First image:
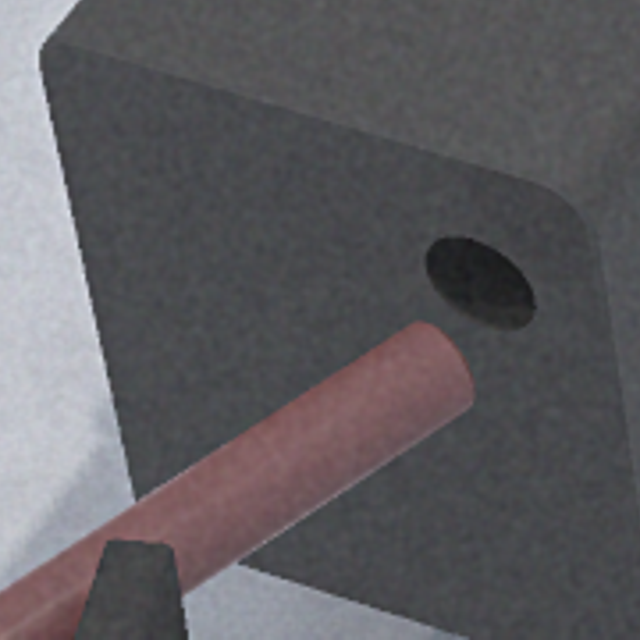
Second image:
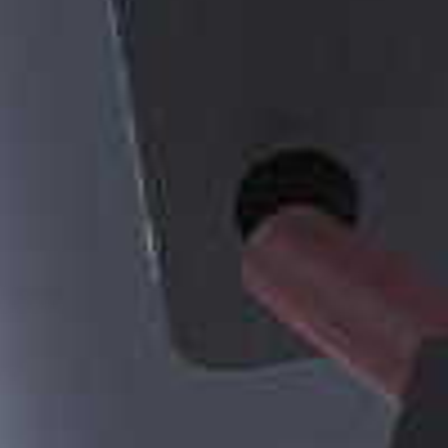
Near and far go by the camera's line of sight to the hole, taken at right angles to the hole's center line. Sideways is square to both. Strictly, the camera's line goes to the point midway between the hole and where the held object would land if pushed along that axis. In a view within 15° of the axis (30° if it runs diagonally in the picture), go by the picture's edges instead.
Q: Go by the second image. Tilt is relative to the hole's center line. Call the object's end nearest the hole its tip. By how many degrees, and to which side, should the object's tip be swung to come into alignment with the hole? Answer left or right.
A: 21 degrees, right
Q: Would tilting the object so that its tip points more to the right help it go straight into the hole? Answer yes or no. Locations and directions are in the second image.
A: yes
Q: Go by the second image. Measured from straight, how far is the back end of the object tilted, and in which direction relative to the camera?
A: 4°, away from the camera
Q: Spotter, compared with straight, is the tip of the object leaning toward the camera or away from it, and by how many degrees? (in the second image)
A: Toward the camera, 4°
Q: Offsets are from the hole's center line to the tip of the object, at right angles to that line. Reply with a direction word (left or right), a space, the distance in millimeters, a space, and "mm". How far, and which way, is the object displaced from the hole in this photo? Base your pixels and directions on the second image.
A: left 2 mm
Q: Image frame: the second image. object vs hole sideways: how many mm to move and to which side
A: 2 mm, right
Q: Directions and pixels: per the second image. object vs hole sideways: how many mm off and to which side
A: 2 mm, left
